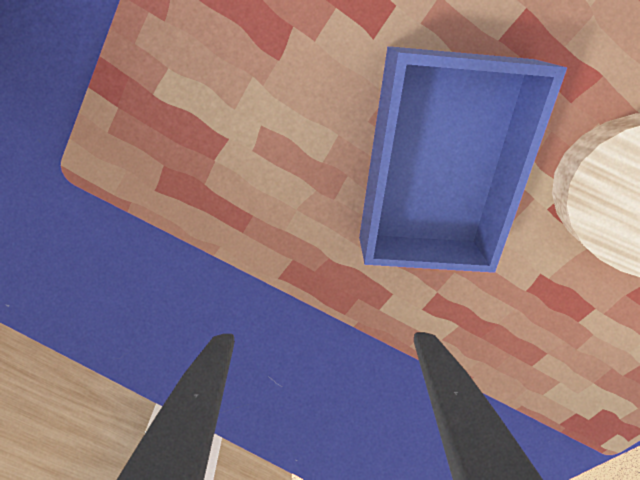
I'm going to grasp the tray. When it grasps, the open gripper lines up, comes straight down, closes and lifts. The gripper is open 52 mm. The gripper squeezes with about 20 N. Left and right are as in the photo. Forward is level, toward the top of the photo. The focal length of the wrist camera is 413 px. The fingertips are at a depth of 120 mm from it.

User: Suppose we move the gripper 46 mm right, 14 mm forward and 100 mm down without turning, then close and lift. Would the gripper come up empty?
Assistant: No
